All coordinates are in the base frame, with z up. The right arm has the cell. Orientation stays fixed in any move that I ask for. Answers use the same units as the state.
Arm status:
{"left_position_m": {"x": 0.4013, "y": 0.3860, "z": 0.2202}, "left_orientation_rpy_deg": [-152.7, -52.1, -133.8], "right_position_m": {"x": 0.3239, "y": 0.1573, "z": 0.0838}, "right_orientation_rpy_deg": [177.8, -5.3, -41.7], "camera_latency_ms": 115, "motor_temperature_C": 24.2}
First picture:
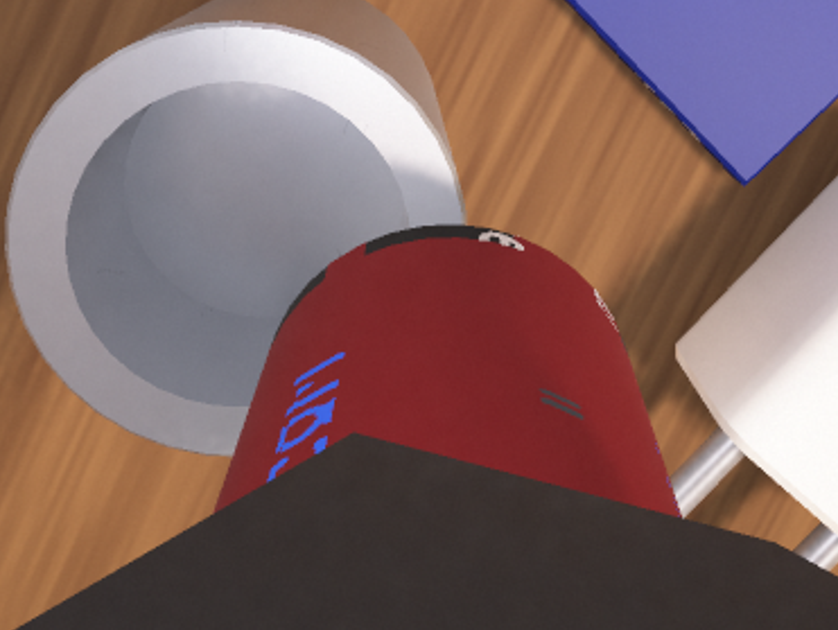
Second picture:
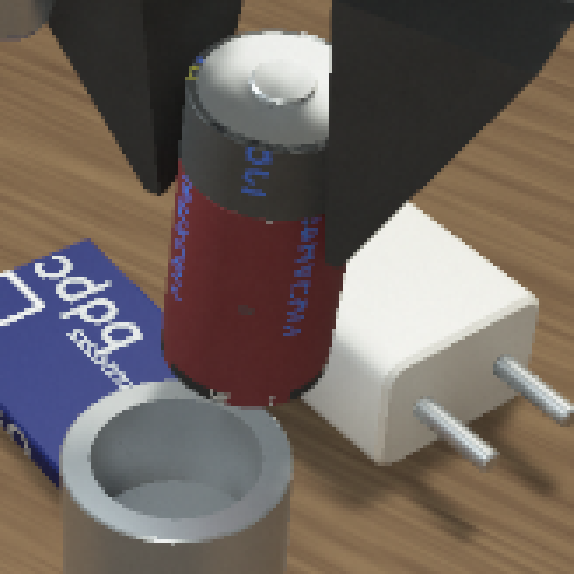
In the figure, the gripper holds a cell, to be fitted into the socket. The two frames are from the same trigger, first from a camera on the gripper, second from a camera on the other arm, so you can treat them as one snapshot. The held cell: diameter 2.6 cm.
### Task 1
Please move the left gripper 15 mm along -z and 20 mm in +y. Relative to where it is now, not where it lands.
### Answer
{"x": 0.0000, "y": 0.0200, "z": -0.0150}
